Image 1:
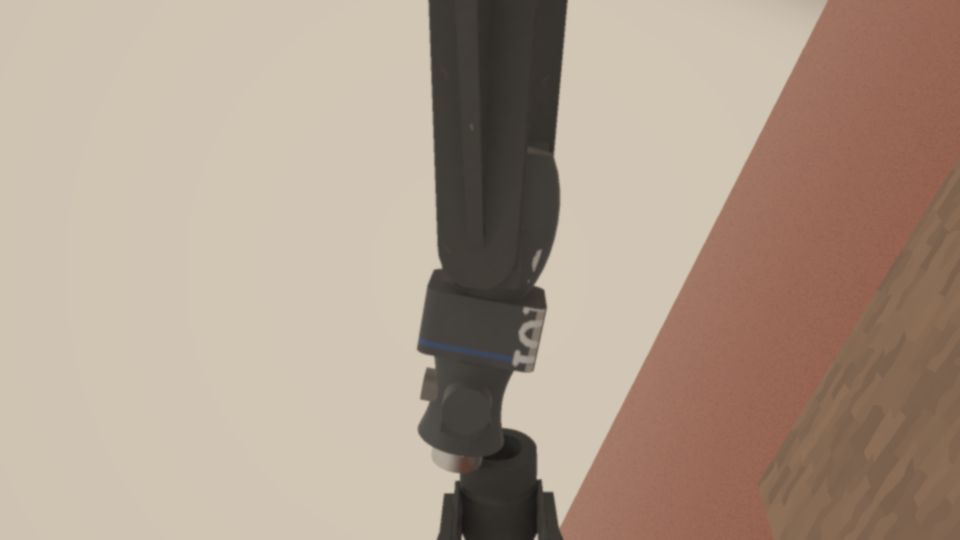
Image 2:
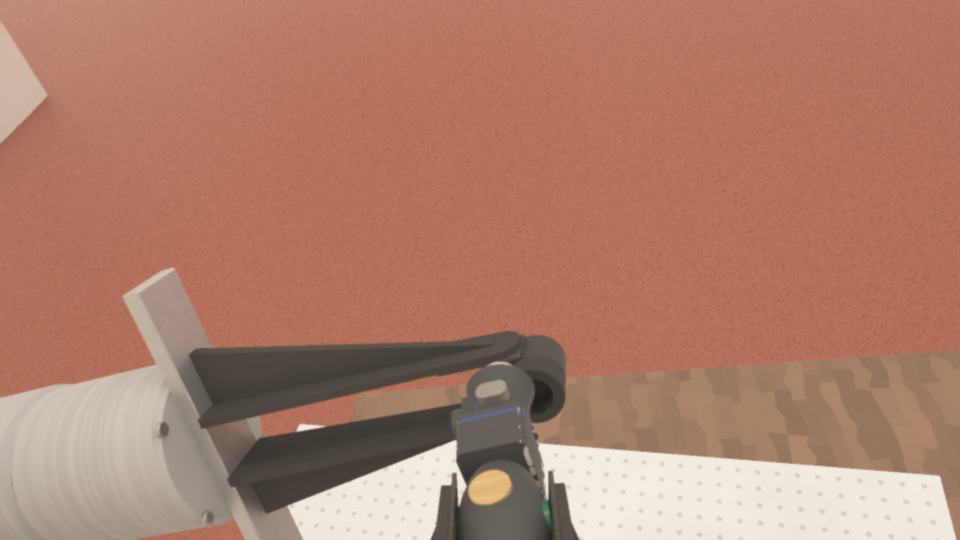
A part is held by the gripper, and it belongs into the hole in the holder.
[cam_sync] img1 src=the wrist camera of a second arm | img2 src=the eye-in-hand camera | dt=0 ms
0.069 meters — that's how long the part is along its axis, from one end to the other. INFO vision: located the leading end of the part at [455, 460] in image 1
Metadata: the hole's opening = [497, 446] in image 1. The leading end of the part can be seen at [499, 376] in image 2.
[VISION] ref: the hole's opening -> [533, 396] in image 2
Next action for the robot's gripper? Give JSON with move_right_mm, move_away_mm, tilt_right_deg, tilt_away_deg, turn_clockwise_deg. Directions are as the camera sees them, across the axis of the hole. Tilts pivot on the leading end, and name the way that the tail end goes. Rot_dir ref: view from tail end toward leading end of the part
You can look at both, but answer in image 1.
{"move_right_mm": 9.4, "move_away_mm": 6.8, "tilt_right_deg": -12, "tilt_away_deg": -3, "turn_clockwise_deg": 0}
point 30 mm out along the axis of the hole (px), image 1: [495, 324]
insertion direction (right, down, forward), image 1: [0.03, 0.95, 0.31]
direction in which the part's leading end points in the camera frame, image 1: [-0.18, 0.95, 0.26]
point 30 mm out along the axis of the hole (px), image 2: [526, 458]
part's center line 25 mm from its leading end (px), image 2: [501, 439]
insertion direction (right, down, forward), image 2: [0.13, -0.35, 0.93]
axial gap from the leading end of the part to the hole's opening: 1.2 mm
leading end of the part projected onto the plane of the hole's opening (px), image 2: [500, 374]
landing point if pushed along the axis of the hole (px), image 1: [455, 465]
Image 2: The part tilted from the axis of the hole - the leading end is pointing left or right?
left
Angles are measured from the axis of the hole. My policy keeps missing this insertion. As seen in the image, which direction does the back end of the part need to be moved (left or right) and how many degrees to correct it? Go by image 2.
Left, 8 degrees
